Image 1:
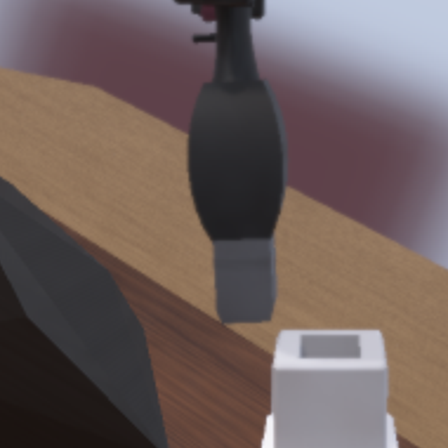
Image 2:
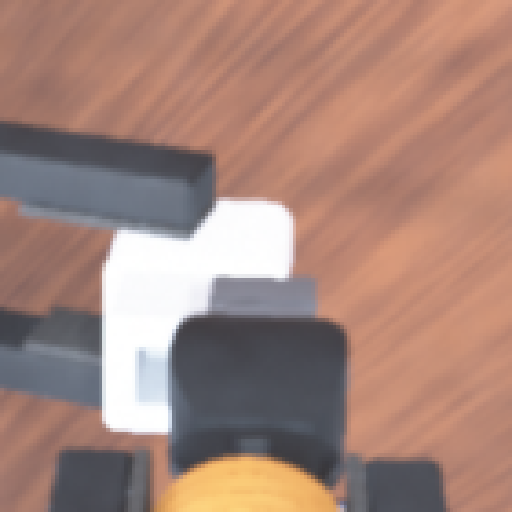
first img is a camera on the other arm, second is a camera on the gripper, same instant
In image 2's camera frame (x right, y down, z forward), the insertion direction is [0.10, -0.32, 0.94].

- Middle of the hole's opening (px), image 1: (330,346)
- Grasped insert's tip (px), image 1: (248,315)
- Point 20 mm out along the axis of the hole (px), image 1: (330,180)
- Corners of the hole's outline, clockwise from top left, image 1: (301,334), (359,334), (361,358), (298,358)
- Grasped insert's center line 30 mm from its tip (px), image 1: (236,77)
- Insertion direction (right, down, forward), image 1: [0.00, 0.99, 0.11]
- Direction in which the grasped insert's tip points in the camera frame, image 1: [0.04, 1.00, 0.09]
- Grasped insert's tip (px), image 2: (263,302)
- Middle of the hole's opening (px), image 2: (184,378)
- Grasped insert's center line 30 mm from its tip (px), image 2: (254,459)
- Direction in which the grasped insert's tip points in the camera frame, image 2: [0.07, -0.28, 0.96]
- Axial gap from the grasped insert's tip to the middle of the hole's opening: 1.8 mm
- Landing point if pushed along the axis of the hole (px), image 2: (264,293)
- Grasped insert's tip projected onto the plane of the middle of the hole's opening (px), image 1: (248,329)

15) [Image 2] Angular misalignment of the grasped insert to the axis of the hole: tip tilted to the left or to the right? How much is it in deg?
Left, 1°

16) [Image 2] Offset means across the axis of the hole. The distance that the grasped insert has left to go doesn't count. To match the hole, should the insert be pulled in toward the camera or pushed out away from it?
Pushed out

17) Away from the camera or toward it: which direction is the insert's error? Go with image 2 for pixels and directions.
Toward the camera.

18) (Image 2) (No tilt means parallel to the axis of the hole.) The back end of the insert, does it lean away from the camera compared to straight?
No

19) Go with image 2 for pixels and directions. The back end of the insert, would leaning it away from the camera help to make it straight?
Yes

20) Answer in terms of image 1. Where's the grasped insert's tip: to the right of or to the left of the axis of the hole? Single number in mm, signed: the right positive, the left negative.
-10.0
